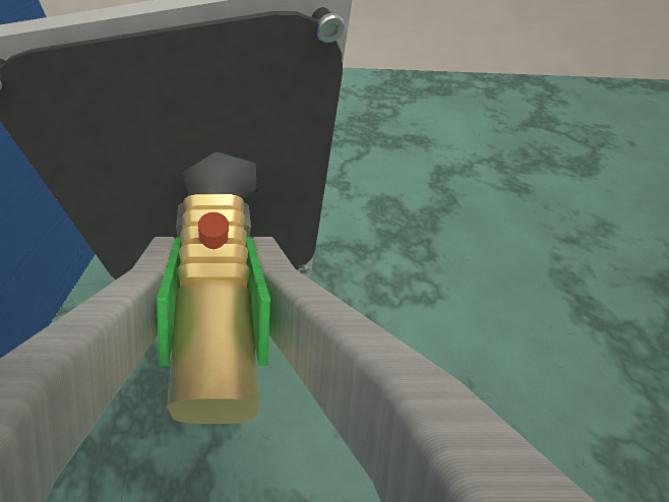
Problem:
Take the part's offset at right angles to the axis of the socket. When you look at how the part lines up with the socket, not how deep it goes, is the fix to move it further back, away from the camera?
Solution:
No

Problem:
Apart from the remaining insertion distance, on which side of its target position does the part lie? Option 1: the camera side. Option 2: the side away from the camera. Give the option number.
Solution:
2

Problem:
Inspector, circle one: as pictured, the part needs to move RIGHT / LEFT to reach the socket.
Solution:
Right

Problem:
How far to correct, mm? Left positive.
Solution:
-4 mm

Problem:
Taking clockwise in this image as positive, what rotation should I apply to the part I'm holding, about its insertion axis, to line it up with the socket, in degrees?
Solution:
-8°

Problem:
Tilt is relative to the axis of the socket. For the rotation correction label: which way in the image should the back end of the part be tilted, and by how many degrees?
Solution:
Right, 3°

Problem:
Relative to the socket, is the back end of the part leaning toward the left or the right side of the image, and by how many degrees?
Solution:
Toward the left side, 3 degrees

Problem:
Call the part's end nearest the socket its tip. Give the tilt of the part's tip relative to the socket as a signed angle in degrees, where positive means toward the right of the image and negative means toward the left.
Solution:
+3°
